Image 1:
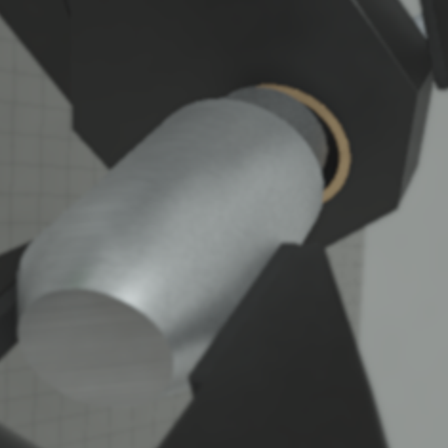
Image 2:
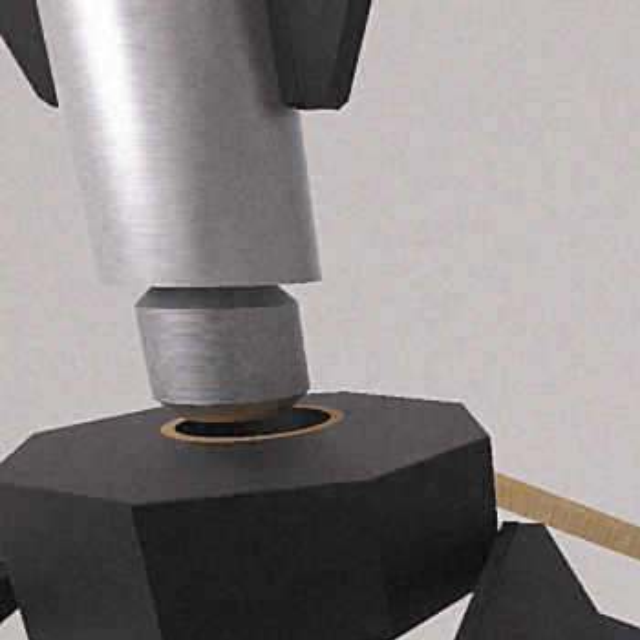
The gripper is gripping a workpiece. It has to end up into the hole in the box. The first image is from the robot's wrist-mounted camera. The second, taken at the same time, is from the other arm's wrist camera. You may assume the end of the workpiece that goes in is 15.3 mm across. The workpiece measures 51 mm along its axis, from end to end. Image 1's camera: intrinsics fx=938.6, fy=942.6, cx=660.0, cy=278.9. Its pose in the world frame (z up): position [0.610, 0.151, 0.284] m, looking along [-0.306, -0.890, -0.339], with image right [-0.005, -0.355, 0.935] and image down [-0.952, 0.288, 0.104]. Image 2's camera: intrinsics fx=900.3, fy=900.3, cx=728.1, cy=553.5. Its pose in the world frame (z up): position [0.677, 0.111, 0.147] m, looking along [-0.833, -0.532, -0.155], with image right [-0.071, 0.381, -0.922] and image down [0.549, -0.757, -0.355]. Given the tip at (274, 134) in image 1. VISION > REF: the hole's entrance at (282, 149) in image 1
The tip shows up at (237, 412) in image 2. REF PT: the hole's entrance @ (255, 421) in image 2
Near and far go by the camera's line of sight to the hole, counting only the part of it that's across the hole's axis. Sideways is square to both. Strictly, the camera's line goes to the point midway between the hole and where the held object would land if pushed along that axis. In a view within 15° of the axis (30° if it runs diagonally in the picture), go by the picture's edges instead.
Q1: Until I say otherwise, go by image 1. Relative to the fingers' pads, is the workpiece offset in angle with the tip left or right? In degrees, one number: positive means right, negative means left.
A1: 0
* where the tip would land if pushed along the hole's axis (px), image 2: (240, 427)
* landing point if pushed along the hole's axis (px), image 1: (278, 129)
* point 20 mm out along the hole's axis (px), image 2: (222, 236)
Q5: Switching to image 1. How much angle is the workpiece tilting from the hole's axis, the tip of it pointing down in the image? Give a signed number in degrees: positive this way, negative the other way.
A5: -1
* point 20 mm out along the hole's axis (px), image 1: (230, 211)
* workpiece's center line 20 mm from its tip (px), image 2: (204, 219)
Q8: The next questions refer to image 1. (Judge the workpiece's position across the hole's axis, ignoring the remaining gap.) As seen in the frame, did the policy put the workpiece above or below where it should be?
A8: Above
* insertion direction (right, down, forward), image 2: [-0.01, 0.93, 0.36]
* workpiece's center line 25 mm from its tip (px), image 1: (205, 218)
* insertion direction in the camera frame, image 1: [-0.03, -0.50, 0.86]
